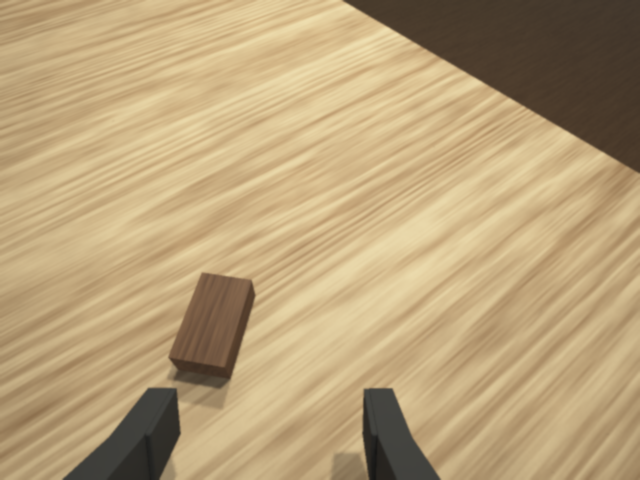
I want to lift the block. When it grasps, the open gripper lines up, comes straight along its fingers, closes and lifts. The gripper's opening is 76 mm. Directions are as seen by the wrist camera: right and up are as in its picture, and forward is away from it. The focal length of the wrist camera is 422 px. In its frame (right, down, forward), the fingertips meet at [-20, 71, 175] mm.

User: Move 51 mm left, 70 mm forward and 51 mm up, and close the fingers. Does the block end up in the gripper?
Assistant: Yes

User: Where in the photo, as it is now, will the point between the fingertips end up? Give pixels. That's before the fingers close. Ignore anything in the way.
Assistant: [196, 273]

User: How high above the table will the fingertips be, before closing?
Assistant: 16 mm
